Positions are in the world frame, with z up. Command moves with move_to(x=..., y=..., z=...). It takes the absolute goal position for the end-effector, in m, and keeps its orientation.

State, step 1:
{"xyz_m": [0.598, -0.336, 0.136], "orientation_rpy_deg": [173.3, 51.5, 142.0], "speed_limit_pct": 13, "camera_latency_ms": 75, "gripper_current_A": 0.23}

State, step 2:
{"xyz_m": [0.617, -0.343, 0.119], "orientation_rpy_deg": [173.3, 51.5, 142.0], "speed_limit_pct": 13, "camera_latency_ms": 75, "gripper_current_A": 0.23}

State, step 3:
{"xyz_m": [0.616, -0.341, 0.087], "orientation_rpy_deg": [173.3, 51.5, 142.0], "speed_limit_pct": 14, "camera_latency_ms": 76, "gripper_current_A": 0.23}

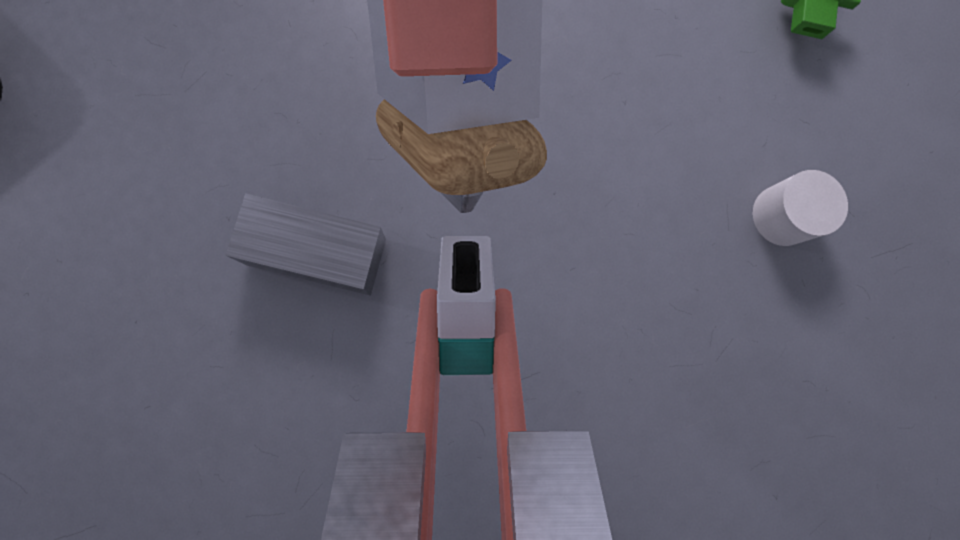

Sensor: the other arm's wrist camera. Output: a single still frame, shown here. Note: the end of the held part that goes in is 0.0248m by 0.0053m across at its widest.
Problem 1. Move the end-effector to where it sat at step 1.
move_to(x=0.598, y=-0.336, z=0.136)
